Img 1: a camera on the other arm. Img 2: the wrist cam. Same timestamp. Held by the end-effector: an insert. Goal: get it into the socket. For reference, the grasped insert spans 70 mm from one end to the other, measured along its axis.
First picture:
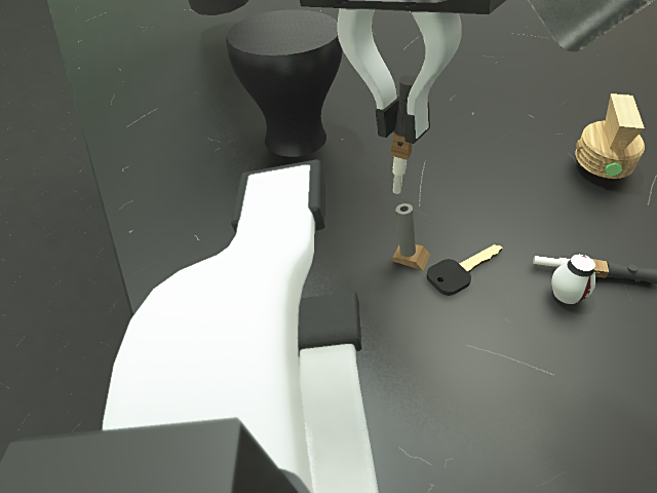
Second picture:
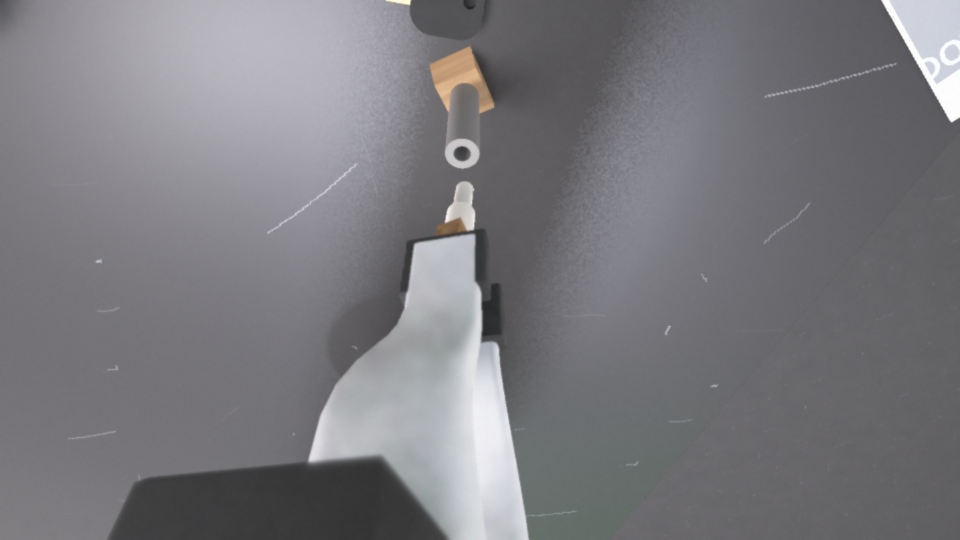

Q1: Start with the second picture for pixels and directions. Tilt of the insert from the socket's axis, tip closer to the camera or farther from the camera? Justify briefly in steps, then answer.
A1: If it were straight, the insert would be seen about 37° from end-on
It's seen about 27° from end-on
Its back end leans 37 - 27 = 10° closer to the camera, so its tip points farther from the camera
Answer: Farther
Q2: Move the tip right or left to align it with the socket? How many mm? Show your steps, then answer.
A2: Tip at (464, 188), socket at (462, 153)
Gap along the axis ≈ 11.8 mm
Pushed straight in, it lands at (465, 165)
Its miss has a component of 3.9 px right
Scale that way ≈ 3.36 px/mm
Offset = 3.9 / 3.36 = 1.2 mm
Answer: 1.2 mm left
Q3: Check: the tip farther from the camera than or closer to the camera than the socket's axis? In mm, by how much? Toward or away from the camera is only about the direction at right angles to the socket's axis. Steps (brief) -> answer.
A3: The second picture: tip at (464, 188), socket at (462, 153)
The first picture: tip at (396, 191), socket at (404, 208)
Let g be the gap along the axis, d the offset away from the second picture's camera, and s the offset to the right in the second picture
s ≈ 1.2 mm
In the second picture it looks 9.7 mm out along the axis: 0.54 g + 0.84 d - 0.01 s = 9.7
In the first picture it looks 10.6 mm out along the axis: 0.78 g + 0.48 d - 0.4 s = 10.6
Solving: g = 11.7 mm, d = 4.0 mm
Answer: 4.0 mm farther
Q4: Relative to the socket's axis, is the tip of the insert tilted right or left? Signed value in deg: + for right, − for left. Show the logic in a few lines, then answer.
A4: Tip at (464, 188)
20 mm back along its center line: (459, 224)
If it were straight, that would be at (463, 235)
The difference has a component of 4.1 px left
At about 3.93 px/mm, that's 4.1 / 3.93 = 1.0 mm
Its back end leans asin(1.0 / 20) = 3° that way, so its tip points right
Answer: +3
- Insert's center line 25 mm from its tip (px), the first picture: (400, 156)
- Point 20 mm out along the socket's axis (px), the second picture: (460, 195)
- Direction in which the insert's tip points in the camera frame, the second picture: [0.04, -0.58, 0.82]
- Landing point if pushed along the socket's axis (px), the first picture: (398, 207)
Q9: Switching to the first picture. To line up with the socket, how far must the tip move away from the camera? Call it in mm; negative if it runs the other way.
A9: -2.3
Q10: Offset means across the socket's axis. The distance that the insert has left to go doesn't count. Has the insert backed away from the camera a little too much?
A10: Yes
